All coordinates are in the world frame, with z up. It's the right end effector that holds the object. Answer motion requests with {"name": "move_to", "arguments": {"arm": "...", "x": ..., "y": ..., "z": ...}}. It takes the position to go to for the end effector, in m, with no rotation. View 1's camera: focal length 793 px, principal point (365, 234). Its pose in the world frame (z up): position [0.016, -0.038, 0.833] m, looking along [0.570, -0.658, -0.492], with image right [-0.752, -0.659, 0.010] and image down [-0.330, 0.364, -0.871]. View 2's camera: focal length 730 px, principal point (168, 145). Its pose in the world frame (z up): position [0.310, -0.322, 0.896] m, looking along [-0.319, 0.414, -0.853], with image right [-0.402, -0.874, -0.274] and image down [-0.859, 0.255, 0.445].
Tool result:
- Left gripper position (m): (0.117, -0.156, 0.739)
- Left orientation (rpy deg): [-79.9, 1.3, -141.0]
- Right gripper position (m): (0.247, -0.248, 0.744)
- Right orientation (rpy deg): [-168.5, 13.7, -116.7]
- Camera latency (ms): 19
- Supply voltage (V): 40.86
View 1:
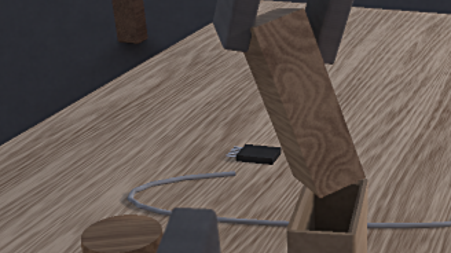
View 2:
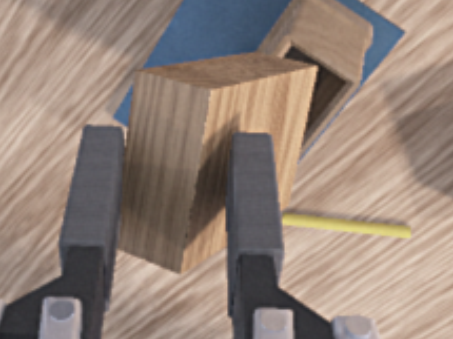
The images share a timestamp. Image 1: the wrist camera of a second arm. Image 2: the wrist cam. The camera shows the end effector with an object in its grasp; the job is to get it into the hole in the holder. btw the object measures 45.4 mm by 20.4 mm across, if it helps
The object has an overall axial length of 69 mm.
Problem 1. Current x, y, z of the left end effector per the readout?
(0.117, -0.156, 0.739)

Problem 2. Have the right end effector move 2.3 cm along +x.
{"name": "move_to", "arguments": {"arm": "right", "x": 0.270, "y": -0.248, "z": 0.744}}
